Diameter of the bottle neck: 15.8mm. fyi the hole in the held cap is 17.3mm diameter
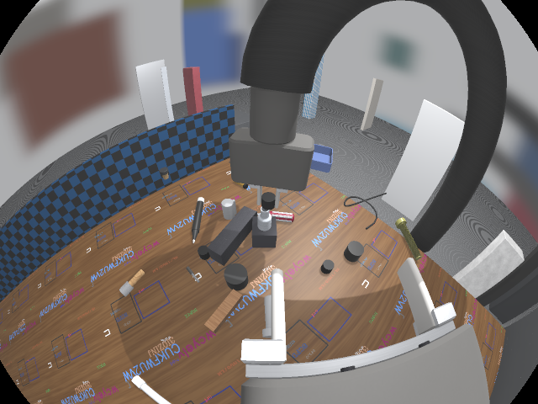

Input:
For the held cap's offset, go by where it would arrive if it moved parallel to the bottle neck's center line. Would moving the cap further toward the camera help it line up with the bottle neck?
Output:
No

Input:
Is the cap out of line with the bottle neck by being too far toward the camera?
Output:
Yes

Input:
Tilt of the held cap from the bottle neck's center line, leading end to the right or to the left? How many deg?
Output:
0°
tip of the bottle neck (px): (265,208)
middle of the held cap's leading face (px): (268,205)
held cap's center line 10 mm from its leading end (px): (268,200)
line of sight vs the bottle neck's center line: 44°
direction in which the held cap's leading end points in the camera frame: [-0.04, 0.68, 0.73]
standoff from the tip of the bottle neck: 21.5 mm
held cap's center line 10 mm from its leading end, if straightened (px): (268,200)
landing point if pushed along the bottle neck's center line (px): (267,214)
